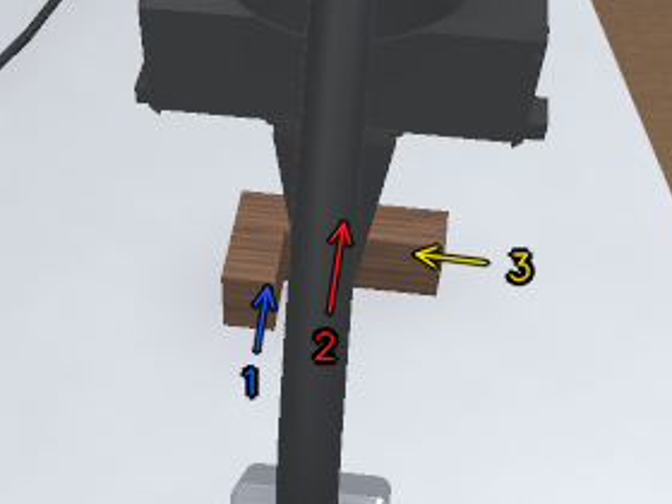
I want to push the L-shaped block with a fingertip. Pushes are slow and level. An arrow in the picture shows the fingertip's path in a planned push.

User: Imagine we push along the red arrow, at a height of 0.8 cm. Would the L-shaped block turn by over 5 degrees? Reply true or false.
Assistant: true

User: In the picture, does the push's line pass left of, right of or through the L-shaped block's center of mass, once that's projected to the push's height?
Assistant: Right of it

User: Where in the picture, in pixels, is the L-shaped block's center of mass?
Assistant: (318, 252)

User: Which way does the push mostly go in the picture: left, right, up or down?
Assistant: up

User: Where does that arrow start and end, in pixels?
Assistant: From (329, 313) to (343, 223)
